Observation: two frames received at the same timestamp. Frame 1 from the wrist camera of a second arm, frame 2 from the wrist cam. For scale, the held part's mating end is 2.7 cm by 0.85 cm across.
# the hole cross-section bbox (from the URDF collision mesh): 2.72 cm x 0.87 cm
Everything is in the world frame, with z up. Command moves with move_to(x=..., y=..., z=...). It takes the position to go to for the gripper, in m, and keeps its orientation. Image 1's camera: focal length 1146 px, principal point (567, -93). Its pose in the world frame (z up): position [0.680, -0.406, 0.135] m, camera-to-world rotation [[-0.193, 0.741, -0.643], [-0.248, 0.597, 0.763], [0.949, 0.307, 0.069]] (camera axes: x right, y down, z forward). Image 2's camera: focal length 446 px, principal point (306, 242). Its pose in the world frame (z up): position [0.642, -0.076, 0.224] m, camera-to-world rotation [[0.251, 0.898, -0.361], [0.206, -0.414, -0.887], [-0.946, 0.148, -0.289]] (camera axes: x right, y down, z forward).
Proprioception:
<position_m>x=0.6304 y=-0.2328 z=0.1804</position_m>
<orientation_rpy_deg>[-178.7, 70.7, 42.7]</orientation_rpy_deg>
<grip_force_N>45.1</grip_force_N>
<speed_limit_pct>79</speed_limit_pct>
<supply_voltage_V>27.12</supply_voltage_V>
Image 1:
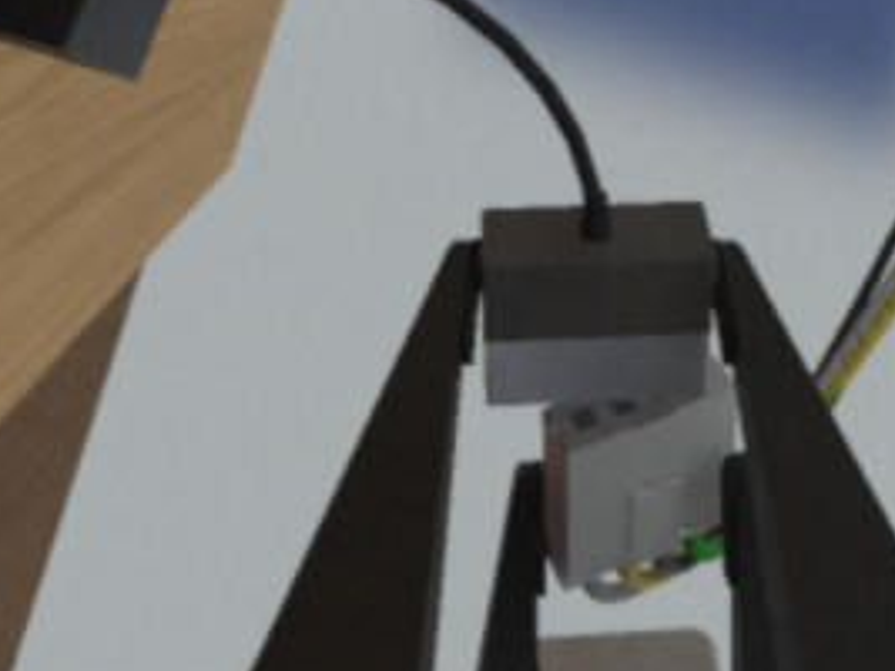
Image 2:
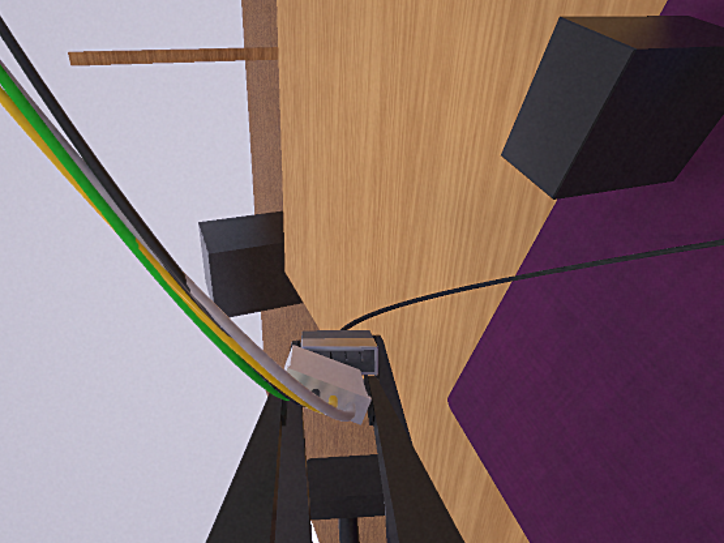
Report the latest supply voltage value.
27.12 V
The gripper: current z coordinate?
0.1804 m
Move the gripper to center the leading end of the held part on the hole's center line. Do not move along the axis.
move_to(x=0.6315, y=-0.2310, z=0.1740)
